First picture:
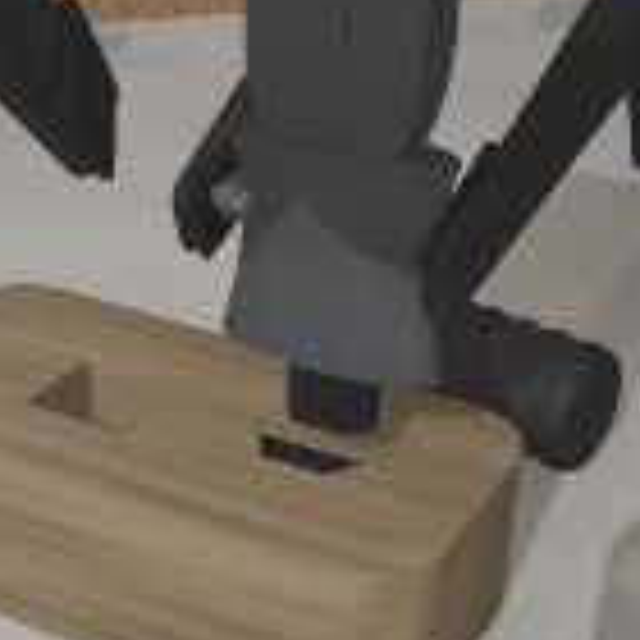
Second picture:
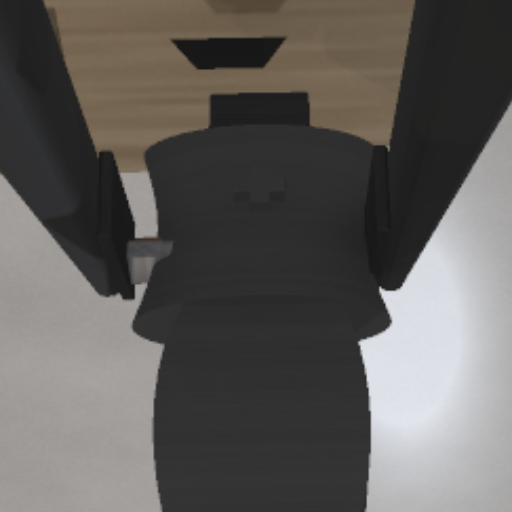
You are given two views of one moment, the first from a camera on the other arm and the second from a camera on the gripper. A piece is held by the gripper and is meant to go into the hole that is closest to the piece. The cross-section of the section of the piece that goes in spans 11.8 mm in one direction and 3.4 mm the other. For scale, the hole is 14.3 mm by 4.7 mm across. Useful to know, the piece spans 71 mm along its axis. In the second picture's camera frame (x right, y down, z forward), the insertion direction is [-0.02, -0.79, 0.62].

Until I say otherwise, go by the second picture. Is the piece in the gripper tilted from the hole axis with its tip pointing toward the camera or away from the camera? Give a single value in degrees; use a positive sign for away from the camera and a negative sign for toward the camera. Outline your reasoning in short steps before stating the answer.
Tip at (259, 103)
50 mm back along its center line: (263, 452)
If it were straight, that would be at (263, 452)
The difference has a component of 0.0 px away from the camera
At about 5.69 px/mm, that's 0.0 / 5.69 = 0.0 mm
Its rear end leans asin(0.0 / 50) = 0° that way
Final answer: 0
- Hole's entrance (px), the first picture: (302, 456)
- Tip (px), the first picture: (324, 423)
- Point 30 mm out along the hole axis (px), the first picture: (315, 219)
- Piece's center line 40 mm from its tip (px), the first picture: (346, 85)
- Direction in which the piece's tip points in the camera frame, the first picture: [-0.08, 0.92, 0.38]
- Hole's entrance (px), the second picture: (229, 53)
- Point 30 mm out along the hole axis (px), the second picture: (227, 233)
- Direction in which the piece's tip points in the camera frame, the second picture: [-0.02, -0.79, 0.62]
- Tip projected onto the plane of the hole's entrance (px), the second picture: (259, 67)
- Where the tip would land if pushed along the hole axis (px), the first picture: (321, 472)
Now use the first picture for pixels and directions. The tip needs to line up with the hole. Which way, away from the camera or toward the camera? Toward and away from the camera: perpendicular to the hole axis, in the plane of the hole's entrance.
Away
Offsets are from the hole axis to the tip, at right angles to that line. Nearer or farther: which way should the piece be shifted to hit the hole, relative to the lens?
Farther
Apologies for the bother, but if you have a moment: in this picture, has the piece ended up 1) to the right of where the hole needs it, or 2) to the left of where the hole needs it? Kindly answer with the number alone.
1
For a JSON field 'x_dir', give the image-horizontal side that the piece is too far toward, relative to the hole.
right
